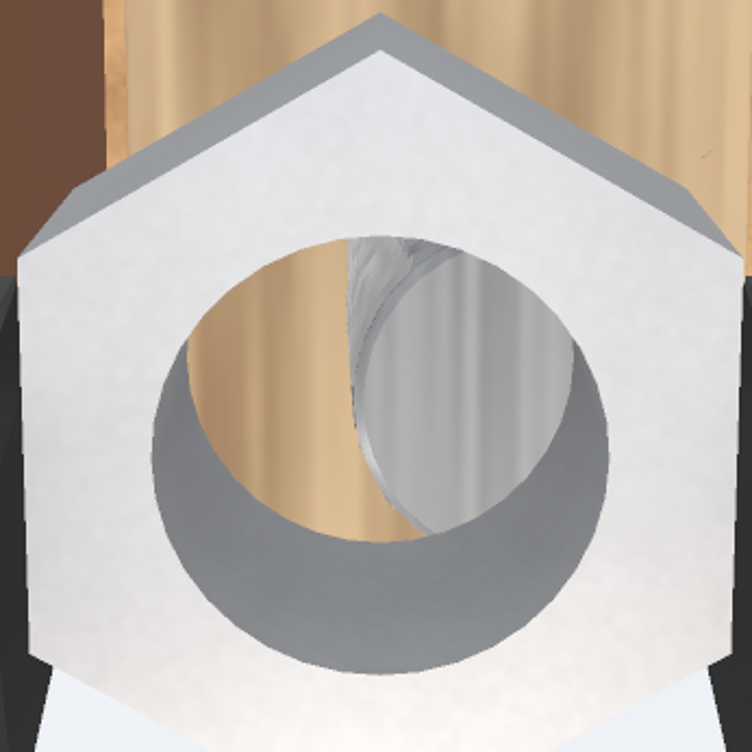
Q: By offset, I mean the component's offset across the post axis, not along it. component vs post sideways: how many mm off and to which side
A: 8 mm, left

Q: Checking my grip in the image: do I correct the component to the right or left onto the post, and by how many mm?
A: Right, 8 mm

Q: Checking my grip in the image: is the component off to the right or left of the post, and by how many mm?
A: Left, 8 mm

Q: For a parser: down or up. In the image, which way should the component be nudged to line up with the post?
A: down

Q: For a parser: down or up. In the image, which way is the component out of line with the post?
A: up

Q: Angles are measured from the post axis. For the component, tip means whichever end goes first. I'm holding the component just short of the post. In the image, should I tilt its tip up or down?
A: Down
